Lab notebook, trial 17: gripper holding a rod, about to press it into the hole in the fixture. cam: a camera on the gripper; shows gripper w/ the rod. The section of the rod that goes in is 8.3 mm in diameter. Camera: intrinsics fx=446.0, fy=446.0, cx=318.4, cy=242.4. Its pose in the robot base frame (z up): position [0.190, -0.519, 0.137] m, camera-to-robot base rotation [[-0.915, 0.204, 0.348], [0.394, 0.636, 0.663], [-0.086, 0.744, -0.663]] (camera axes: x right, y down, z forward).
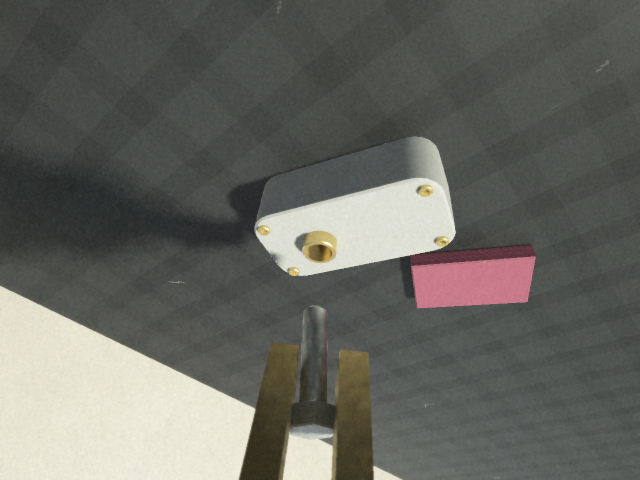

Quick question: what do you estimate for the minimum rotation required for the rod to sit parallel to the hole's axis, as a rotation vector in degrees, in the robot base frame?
[2, 4, 0]

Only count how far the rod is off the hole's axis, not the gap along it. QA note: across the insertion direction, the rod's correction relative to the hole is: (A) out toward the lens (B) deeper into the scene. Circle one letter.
A

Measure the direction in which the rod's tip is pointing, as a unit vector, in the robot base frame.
[0.06, -0.03, -1.00]

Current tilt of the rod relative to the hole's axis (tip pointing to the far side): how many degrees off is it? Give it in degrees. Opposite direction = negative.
0

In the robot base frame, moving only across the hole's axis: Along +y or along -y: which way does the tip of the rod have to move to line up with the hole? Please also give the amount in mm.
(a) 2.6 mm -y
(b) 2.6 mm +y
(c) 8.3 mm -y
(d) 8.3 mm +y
a

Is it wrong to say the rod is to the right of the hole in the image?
No

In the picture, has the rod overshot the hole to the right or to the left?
It has overshot to the right.

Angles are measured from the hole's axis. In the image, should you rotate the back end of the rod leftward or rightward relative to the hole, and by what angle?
Leftward, 4°

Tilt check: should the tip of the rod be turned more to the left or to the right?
right
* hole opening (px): [319, 253]
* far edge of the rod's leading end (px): [314, 313]
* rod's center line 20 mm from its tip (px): [314, 363]
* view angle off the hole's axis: 50 degrees
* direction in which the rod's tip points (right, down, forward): [0.01, -0.75, 0.66]
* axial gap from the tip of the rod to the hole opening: 23.4 mm
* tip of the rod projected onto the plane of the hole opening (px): [320, 257]
